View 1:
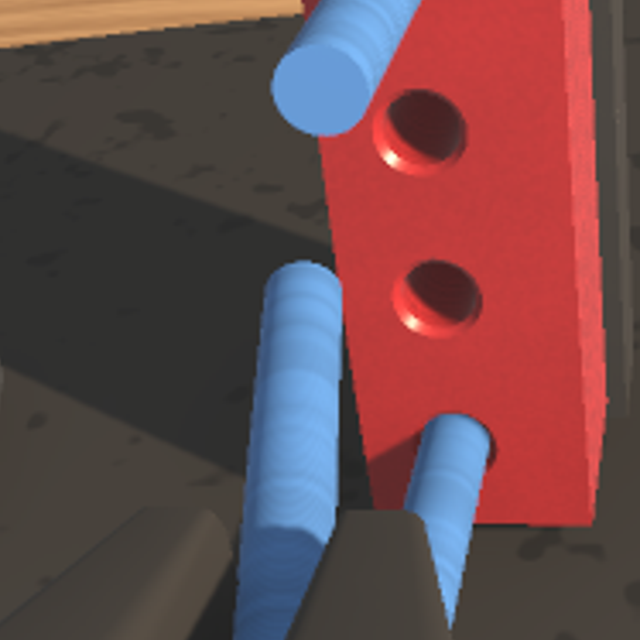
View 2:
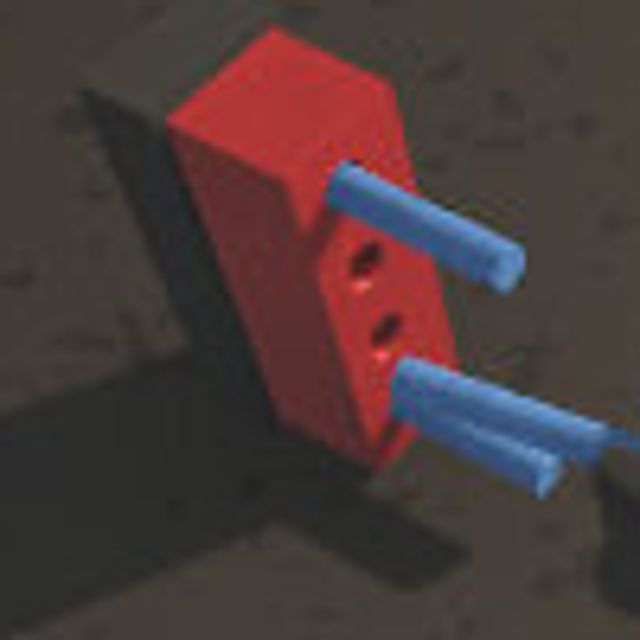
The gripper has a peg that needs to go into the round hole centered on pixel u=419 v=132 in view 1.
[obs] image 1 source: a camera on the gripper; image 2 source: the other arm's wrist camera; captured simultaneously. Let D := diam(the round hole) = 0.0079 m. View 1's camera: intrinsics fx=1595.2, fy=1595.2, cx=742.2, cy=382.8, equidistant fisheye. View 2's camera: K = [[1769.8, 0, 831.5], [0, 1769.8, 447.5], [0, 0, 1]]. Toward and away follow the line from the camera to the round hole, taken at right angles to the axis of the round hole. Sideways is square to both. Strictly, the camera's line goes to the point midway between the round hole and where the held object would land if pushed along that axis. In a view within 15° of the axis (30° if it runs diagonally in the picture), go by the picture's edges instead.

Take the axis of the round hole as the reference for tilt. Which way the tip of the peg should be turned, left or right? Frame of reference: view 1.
It should be turned to the right.

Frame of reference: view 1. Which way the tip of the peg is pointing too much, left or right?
It points too much to the left.

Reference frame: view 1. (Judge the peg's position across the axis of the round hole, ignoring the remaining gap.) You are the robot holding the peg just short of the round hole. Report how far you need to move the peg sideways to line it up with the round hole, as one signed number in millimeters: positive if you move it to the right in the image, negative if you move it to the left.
+4.1 mm

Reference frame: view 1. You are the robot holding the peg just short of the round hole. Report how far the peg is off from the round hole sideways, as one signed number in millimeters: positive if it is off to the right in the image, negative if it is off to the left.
-4.1 mm

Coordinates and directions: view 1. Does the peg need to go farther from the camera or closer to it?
Closer to the camera, by 14.0 mm.
